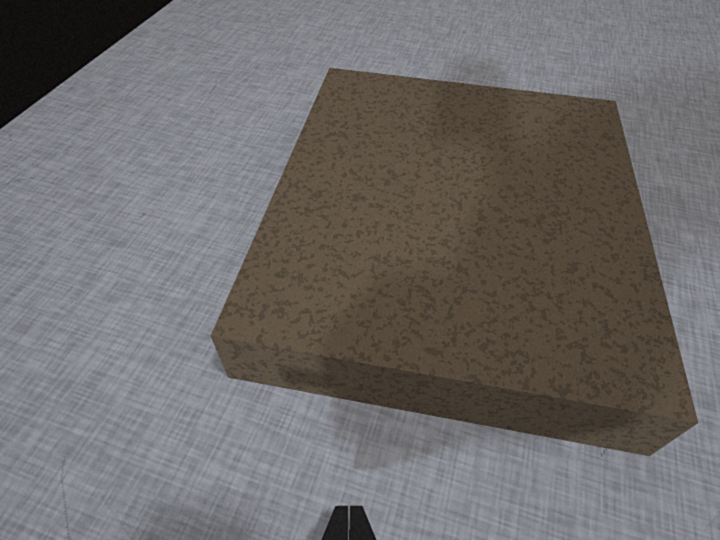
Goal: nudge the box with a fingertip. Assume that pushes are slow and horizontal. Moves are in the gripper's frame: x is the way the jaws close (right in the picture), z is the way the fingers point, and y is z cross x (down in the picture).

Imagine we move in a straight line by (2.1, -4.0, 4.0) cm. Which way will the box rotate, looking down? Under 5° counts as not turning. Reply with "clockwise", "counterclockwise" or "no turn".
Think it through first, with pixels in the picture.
The push goes from (348, 513) to (411, 333).
In the picture, it goes mostly up.
The center of mass is at (452, 217).
The push's line passes through the center of mass.
Pushing up, through the center of mass, slides it with almost no turn.
Answer: no turn
